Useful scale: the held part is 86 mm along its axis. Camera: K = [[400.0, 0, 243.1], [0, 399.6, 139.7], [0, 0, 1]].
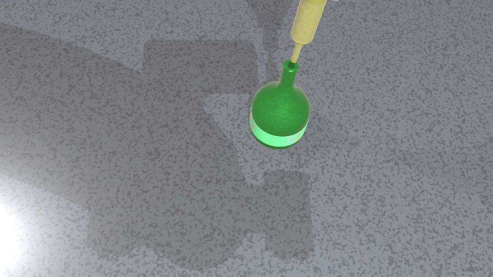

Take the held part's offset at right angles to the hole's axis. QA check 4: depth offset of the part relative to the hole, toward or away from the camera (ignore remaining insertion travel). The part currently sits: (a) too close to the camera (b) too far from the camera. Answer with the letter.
a
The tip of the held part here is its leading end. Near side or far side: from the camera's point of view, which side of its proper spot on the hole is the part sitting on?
Near side
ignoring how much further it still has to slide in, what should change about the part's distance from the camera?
make it farther
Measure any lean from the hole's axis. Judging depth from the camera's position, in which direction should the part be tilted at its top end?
Toward the camera's position
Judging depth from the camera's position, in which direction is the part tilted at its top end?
Away from the camera's position
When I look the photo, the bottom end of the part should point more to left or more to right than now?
right
